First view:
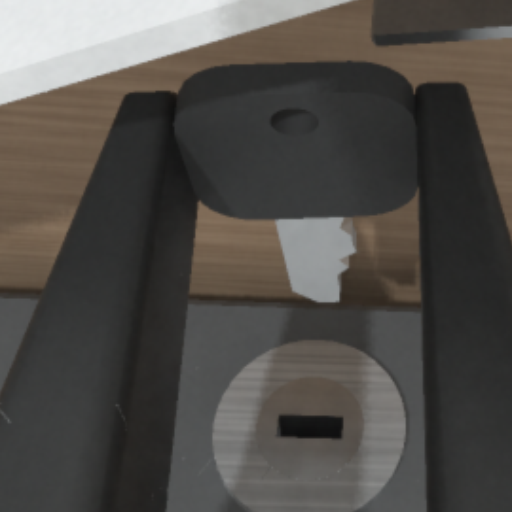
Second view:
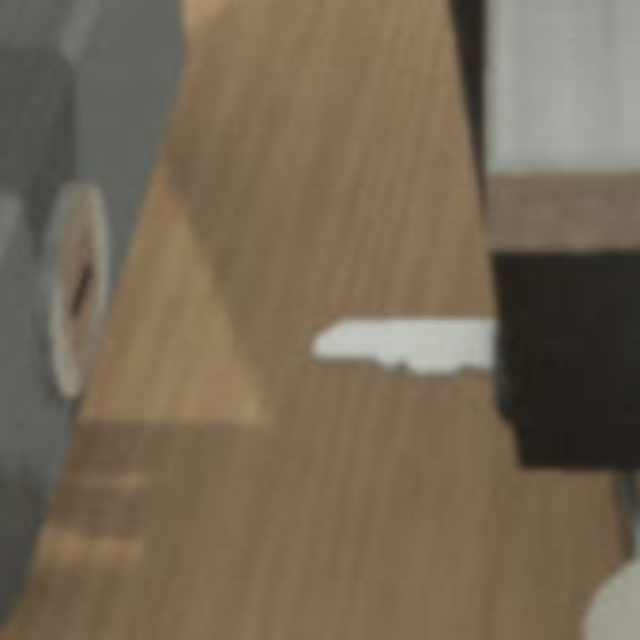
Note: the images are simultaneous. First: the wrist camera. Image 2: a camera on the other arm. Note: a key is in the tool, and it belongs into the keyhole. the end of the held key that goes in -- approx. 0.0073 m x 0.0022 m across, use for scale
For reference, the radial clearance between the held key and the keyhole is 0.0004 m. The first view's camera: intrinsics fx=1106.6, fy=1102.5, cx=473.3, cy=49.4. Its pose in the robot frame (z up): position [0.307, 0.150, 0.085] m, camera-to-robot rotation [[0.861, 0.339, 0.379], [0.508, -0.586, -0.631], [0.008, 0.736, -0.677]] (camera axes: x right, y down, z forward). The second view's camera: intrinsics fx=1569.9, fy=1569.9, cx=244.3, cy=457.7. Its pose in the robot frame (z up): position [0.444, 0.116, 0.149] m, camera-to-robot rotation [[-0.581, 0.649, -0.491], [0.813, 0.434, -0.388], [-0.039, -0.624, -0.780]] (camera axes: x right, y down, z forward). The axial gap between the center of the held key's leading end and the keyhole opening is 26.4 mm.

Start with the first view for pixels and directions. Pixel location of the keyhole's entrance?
(310, 426)

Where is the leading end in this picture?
(329, 292)

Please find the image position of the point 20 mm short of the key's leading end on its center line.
(312, 199)

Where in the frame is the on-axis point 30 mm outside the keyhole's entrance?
(302, 304)

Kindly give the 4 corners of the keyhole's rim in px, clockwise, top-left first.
(278, 414), (343, 416), (342, 439), (276, 437)

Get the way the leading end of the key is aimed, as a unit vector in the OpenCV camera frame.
[-0.02, 0.62, 0.79]

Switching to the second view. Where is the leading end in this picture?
(315, 353)

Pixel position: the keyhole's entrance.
(81, 291)

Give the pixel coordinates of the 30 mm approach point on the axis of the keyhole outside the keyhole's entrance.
(351, 317)

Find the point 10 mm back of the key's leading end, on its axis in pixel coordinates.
(408, 353)

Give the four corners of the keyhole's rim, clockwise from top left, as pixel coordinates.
(88, 256), (91, 275), (74, 326), (71, 308)

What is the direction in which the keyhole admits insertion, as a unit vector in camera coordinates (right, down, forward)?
[-0.98, -0.11, 0.14]

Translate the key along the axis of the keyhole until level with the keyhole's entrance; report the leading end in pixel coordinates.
(80, 329)

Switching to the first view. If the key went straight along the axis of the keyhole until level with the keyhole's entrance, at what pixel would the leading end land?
(332, 400)

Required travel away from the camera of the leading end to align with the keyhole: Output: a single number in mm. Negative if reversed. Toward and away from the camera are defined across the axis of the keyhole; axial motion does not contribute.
-3.2

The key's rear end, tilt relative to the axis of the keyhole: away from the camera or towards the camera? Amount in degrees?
4 degrees towards

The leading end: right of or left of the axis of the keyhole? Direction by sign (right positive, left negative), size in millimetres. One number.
+2.9
